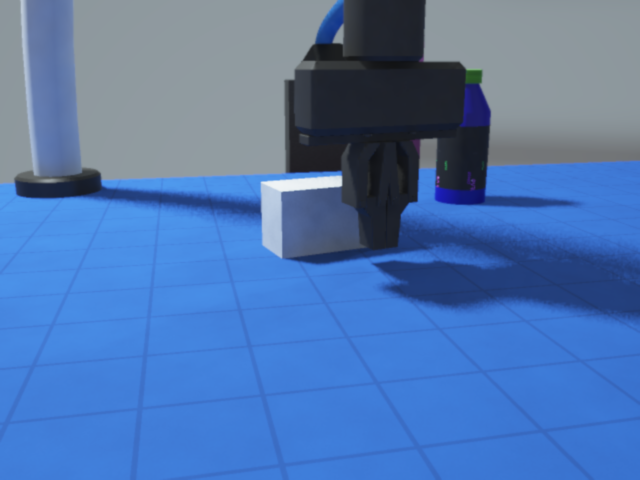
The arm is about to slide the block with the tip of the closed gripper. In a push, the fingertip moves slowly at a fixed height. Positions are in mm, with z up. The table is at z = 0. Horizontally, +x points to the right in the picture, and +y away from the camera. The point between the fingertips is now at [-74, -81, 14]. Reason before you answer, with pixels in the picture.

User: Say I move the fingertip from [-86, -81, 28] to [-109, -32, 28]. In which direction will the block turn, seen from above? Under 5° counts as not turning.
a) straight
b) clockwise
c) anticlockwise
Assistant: Center of mass: [326, 213]
Path: [361, 224] to [327, 209]
The line of the push goes through the center of mass.
That leaves almost no lever to turn it.
Answer: a
